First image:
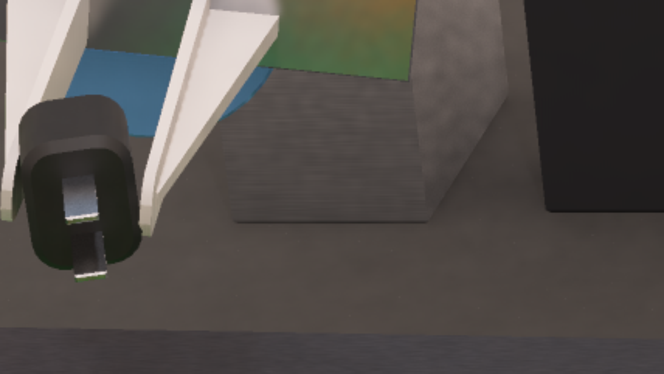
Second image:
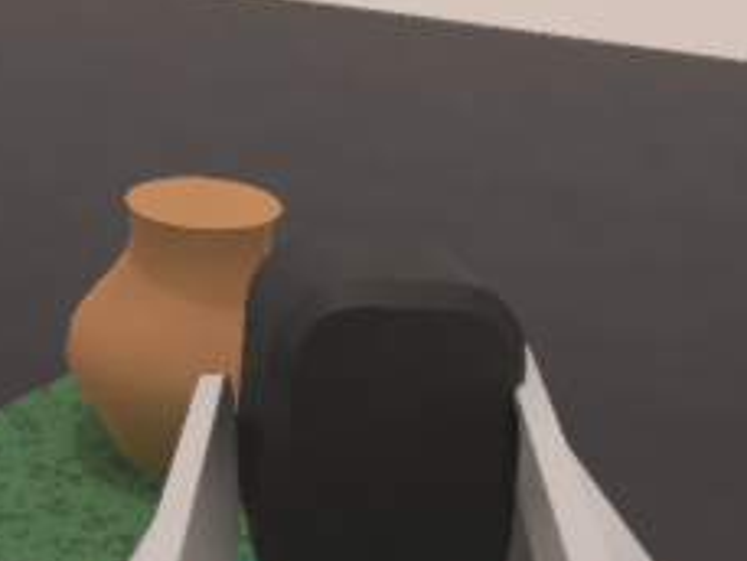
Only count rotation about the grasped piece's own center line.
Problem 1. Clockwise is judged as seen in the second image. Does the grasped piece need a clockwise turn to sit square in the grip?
no
